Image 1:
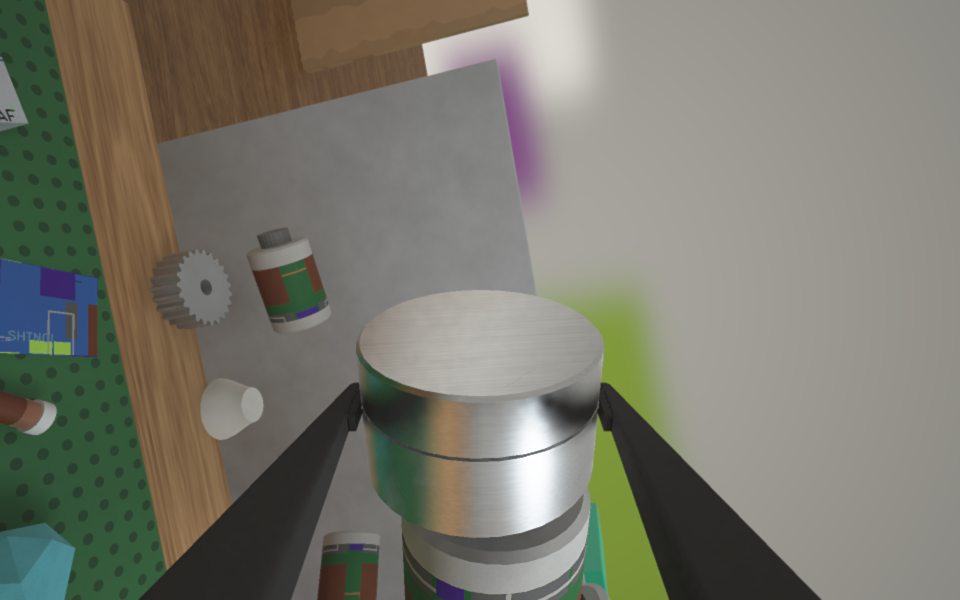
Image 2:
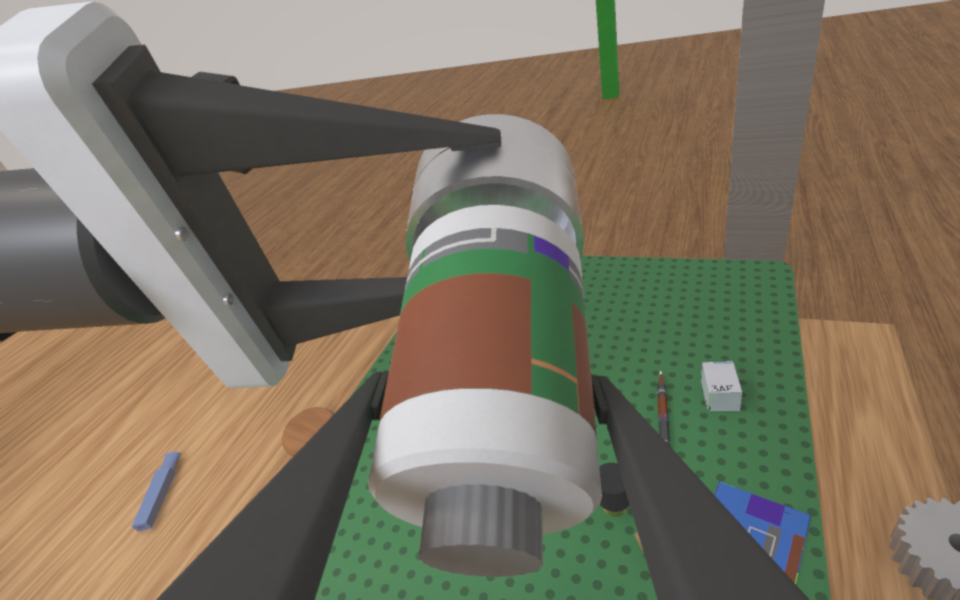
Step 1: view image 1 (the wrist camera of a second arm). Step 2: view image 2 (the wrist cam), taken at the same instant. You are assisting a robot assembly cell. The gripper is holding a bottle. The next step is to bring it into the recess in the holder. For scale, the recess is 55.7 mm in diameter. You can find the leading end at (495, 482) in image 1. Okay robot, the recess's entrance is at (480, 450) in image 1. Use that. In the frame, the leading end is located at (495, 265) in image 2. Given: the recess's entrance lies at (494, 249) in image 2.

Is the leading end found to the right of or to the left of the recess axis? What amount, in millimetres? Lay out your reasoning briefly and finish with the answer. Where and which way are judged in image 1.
Leading end at (495, 482), recess at (480, 450)
Gap along the axis ≈ 12.0 mm
Pushed straight in, it lands at (495, 448)
Its miss has a component of 15.5 px to the right
Scale that way ≈ 3.61 px/mm
Offset = 15.5 / 3.61 = 4.3 mm
Answer: right, 4.3 mm
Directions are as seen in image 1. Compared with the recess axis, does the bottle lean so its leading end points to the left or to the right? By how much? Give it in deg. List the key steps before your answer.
Leading end at (495, 482)
30 mm back along its center line: (492, 563)
If it were straight, that would be at (494, 560)
The difference has a component of 1.7 px to the left
At about 3.26 px/mm, that's 1.7 / 3.26 = 0.5 mm
Its back end leans asin(0.5 / 30) = 1° that way, so its leading end points to the right
Answer: right, 1°
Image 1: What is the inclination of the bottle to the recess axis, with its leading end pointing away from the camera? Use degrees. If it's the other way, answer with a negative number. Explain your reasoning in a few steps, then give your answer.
Leading end at (495, 482)
30 mm back along its center line: (492, 563)
If it were straight, that would be at (494, 560)
The difference has a component of 2.9 px nearer to the camera
At about 2.72 px/mm, that's 2.9 / 2.72 = 1.1 mm
Its back end leans asin(1.1 / 30) = 2° that way, so its leading end points further from the camera
Answer: 2
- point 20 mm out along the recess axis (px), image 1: (480, 506)
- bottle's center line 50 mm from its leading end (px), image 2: (488, 404)
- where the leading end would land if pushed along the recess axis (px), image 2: (495, 240)
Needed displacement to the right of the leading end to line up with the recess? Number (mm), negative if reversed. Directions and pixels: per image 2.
-0.4
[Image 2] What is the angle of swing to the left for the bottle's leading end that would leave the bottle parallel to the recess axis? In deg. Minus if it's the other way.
2
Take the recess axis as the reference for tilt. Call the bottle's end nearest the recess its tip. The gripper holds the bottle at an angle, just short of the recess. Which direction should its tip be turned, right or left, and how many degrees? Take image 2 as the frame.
Left, 2 degrees
